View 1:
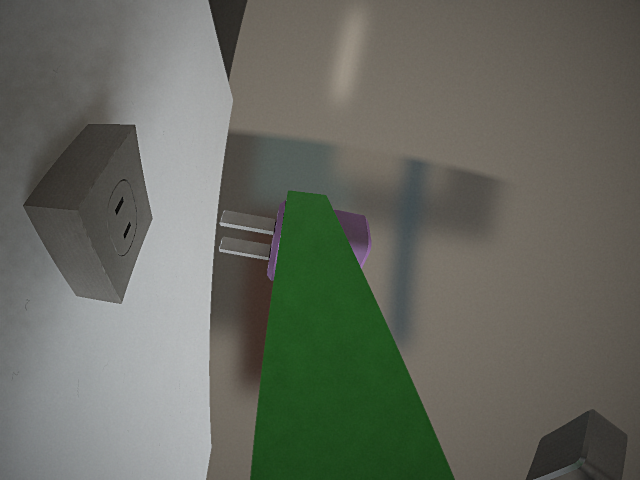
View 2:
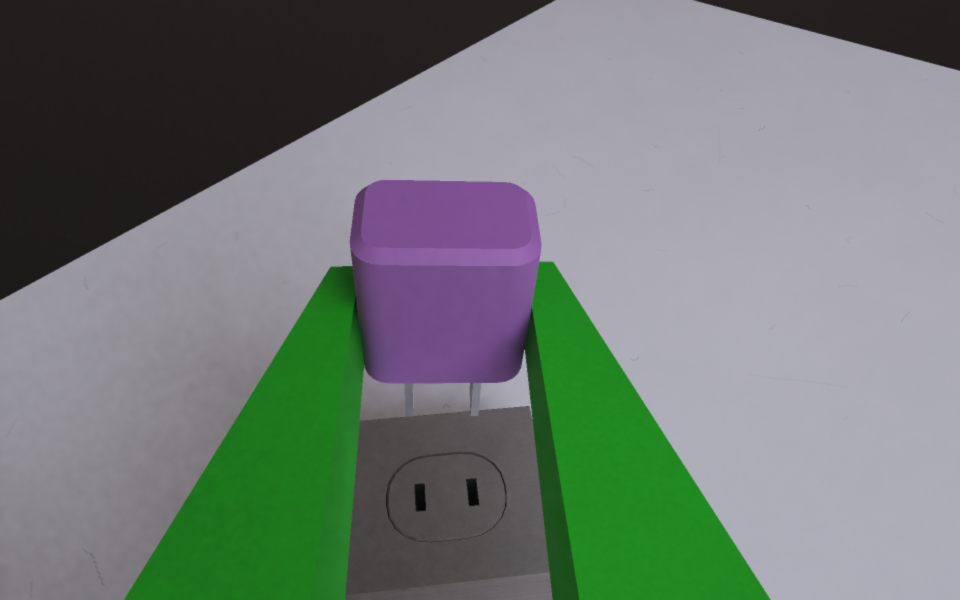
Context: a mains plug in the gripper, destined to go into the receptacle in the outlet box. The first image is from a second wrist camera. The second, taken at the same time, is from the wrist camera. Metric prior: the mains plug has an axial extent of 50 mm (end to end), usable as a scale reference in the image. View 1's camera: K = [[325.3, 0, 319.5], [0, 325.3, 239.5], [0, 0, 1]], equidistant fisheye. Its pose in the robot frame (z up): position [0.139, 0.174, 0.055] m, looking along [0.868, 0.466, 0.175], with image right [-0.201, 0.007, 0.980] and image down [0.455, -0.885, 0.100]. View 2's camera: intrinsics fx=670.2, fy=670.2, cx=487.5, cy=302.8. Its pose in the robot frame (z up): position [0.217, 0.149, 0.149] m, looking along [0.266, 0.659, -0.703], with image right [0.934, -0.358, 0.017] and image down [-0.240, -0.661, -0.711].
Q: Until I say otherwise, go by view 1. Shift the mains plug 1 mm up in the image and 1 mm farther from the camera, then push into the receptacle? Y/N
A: No. Tilt the mains plug's rear end 4 degrees up in the image, pivoting on its tip. Roll it 4 degrees counterclockwise, as seen from its rear end. Then make that move, and push it straight in.
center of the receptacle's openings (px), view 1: (123,218)
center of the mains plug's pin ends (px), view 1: (221,231)
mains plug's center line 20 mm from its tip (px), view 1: (277,241)
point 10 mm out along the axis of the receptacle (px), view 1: (147,220)
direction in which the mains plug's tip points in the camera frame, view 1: [-0.97, -0.17, -0.16]
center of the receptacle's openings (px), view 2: (446,494)
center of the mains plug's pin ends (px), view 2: (442,403)
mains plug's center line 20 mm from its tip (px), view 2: (443,341)
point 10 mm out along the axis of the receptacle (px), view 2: (445,472)
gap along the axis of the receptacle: 38 mm
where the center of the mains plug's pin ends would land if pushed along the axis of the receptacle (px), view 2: (446,499)
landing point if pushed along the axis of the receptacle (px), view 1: (122,221)
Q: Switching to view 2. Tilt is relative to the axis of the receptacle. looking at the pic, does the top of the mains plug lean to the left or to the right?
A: right
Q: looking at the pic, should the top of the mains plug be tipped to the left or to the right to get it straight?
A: left
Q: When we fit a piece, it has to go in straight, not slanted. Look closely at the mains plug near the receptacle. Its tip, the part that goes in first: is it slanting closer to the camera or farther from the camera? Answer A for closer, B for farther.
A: B
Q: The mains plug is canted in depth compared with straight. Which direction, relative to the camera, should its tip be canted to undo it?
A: Toward the camera
